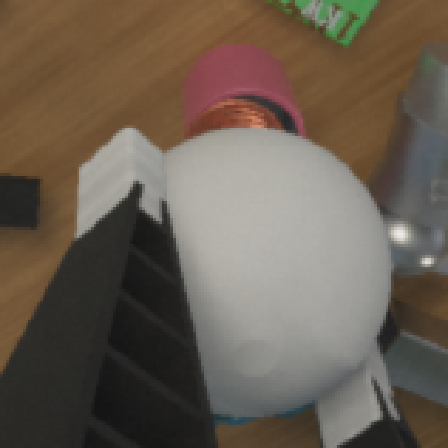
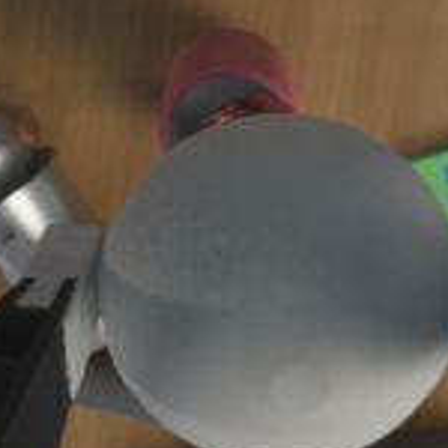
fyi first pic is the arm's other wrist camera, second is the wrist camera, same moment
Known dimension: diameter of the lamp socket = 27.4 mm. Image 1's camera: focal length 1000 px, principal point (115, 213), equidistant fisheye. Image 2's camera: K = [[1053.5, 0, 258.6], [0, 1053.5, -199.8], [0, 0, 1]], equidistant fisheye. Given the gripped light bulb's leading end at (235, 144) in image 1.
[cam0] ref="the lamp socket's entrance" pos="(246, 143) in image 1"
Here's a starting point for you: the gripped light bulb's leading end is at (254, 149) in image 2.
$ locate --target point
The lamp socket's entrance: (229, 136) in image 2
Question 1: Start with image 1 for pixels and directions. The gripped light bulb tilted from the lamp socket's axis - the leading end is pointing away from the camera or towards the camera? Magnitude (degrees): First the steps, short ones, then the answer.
If it were straight, the gripped light bulb would be seen about 27° from end-on
It's seen about 25° from end-on
Its back end leans 27 - 25 = 2° towards the camera, so its leading end points away from the camera
Answer: Away, 2°

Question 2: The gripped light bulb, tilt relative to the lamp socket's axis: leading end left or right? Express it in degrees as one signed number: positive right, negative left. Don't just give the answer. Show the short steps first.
Leading end at (235, 144)
50 mm back along its center line: (245, 248)
If it were straight, that would be at (253, 255)
The difference has a component of 6.4 px left
At about 4.89 px/mm, that's 6.4 / 4.89 = 1.3 mm
Its back end leans asin(1.3 / 50) = 1° that way, so its leading end points right
Answer: +1

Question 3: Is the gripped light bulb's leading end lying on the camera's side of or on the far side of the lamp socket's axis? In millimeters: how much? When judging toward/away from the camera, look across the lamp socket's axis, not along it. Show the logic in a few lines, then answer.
Image 1: leading end at (235, 144), lamp socket at (246, 143)
Image 2: leading end at (254, 149), lamp socket at (229, 136)
Let g be the gap along the axis, d the offset away from image 1's camera, and s the offset to the right in image 1
s ≈ -2.8 mm
In image 1 it looks -0.3 mm out along the axis: 0.46 g + 0.89 d + 0.01 s = -0.3
In image 2 it looks 2.8 mm out along the axis: 0.37 g - 0.5 d + 0.78 s = 2.8
Solving: g = 7.7 mm, d = -4.3 mm
Answer: Camera's side, 4.3 mm

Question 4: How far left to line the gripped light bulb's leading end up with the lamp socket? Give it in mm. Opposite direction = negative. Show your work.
Leading end at (235, 144), lamp socket at (246, 143)
Gap along the axis ≈ 7.8 mm
Pushed straight in, it lands at (233, 130)
Its miss has a component of 11.0 px left
Scale that way ≈ 3.9 px/mm
Offset = 11.0 / 3.9 = 2.8 mm
Answer: -2.8

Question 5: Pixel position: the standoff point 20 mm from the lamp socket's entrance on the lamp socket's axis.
(253, 181)

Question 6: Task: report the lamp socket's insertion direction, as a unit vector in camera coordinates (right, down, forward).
[0.03, -0.51, 0.86]

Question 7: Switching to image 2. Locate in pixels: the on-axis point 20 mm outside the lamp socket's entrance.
(229, 172)

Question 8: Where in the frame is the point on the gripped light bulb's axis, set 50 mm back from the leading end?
(276, 262)

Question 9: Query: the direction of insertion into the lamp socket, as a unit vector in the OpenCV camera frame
[-0.02, -0.06, 1.00]

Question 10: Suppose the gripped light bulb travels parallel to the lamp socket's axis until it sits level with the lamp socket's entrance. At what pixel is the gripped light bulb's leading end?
(253, 136)

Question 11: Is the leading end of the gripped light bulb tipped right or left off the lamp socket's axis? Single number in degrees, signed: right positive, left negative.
-3
